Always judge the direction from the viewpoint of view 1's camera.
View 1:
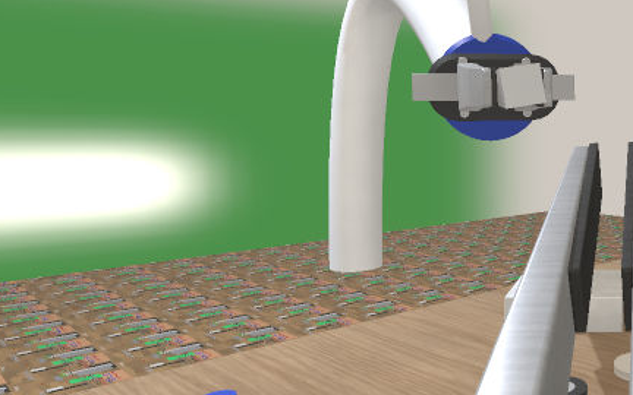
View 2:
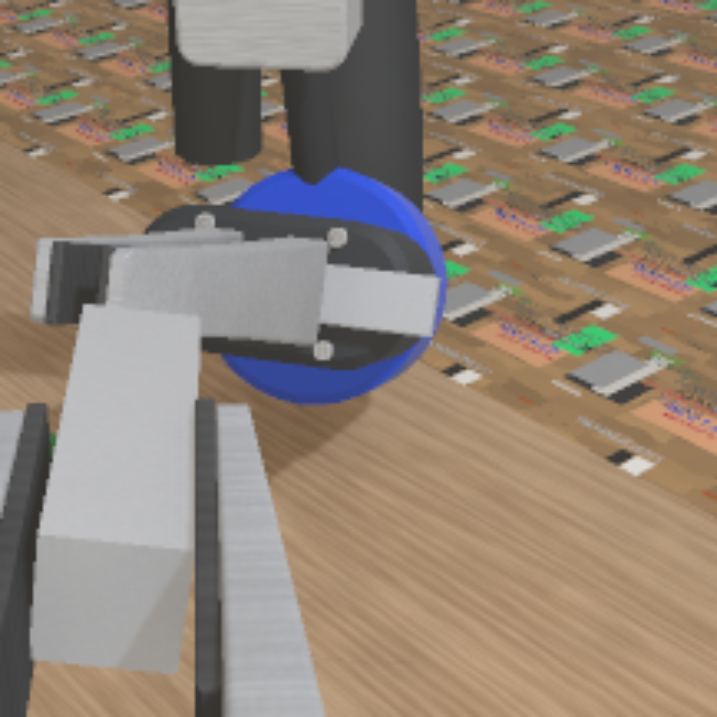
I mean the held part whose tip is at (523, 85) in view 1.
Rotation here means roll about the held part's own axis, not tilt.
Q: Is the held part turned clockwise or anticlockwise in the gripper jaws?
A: Anticlockwise
